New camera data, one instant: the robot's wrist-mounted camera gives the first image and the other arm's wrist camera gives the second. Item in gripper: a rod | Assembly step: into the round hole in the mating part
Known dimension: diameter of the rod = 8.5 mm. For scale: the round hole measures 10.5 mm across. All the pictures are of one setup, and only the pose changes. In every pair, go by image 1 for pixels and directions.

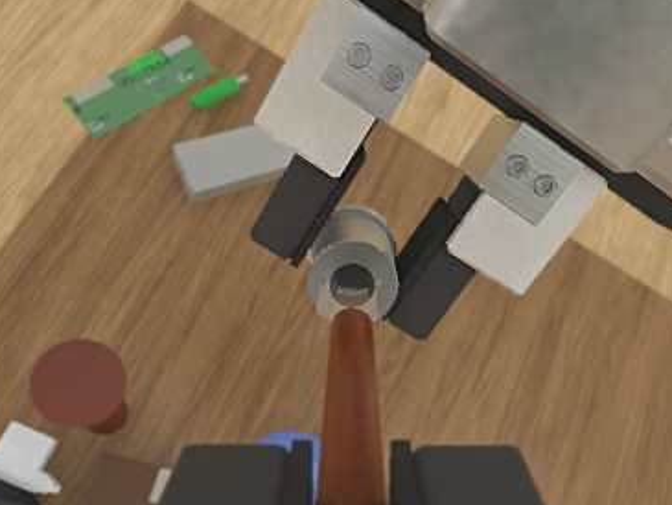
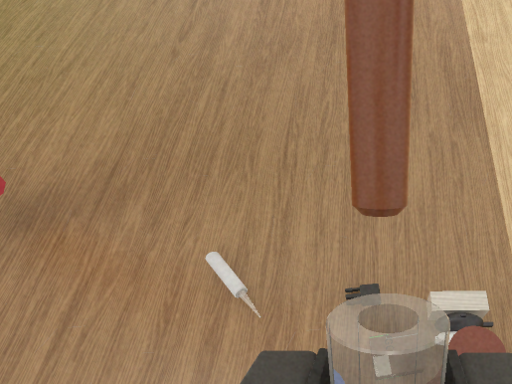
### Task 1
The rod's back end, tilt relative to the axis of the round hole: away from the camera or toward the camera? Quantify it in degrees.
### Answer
0 degrees
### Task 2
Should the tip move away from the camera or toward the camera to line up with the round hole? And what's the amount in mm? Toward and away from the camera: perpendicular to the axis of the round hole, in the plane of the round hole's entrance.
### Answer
Toward, 2.8 mm
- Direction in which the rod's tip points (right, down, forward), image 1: [0.00, -0.37, 0.93]

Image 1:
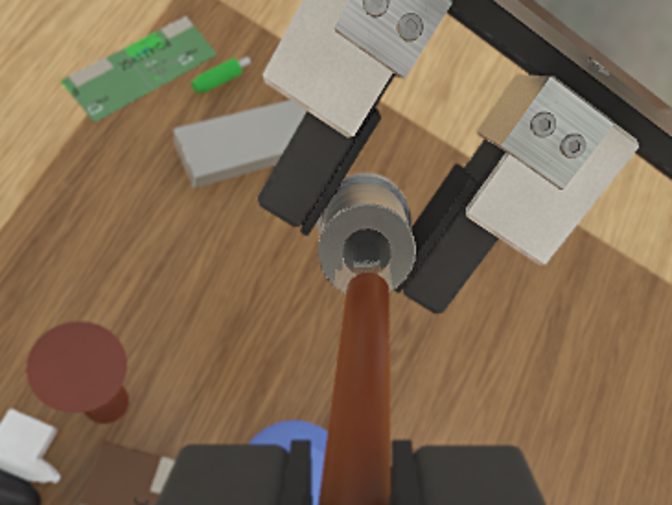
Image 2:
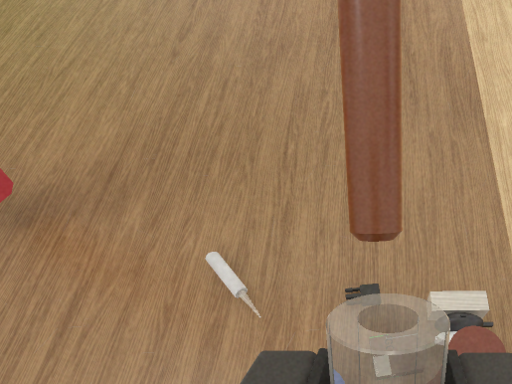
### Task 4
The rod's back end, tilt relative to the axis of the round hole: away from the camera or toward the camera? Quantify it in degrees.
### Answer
Away, 7 degrees
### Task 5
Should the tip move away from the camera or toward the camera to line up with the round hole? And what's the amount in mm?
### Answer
Toward, 3.8 mm
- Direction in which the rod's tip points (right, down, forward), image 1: [0.05, -0.50, 0.87]

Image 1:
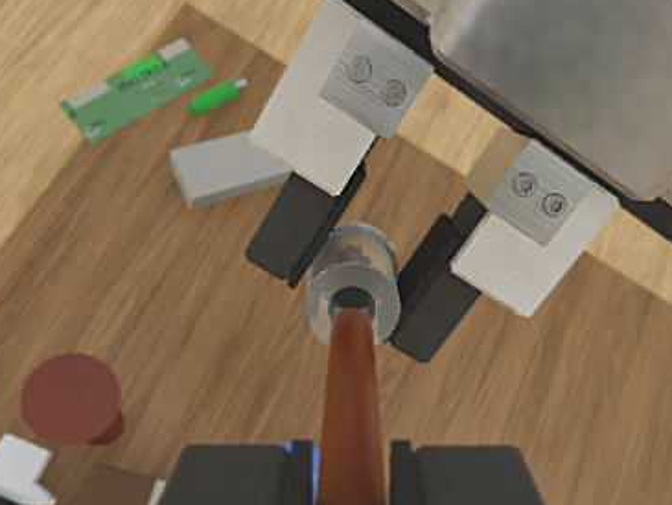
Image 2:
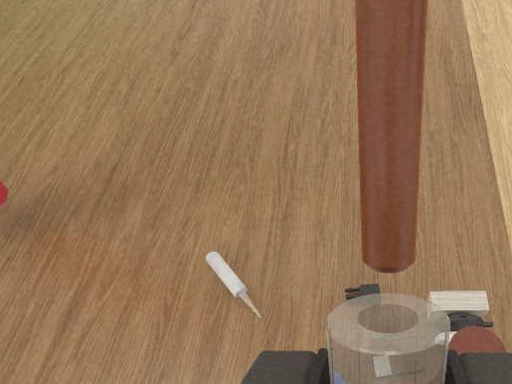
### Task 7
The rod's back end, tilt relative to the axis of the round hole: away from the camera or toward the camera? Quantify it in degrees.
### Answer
0 degrees
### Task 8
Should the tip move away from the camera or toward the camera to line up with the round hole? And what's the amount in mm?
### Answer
0.0 mm
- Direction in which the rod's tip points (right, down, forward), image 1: [0.00, -0.37, 0.93]
